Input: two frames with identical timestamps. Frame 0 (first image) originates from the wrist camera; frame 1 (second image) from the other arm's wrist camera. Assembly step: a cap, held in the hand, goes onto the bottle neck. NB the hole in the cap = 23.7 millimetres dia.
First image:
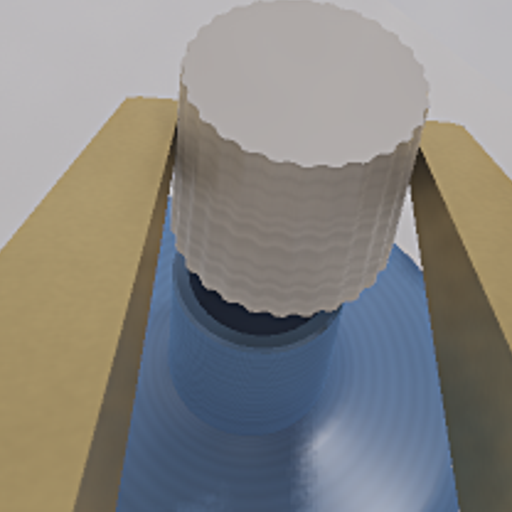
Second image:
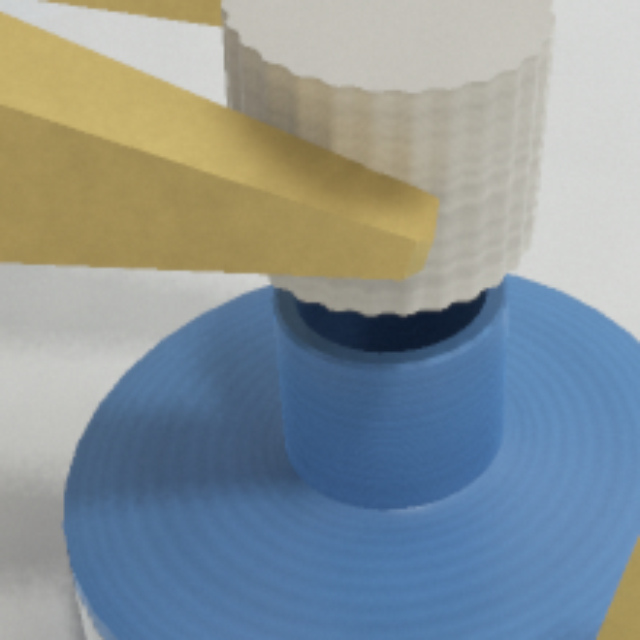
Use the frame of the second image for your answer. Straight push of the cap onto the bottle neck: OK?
No. Swing the cap's top 2 degrees left, pivoting on its bottom. Move the cap 0.0018 m farther from the camera. Then slide it straight on.
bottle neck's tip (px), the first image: (260, 268)
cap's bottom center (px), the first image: (282, 217)
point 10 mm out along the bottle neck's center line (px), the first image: (267, 218)
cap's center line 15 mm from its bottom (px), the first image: (297, 127)
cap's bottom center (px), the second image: (388, 216)
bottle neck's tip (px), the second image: (392, 288)
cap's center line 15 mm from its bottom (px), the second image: (391, 83)
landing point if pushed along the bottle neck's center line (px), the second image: (390, 300)
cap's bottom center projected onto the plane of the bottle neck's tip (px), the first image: (275, 269)
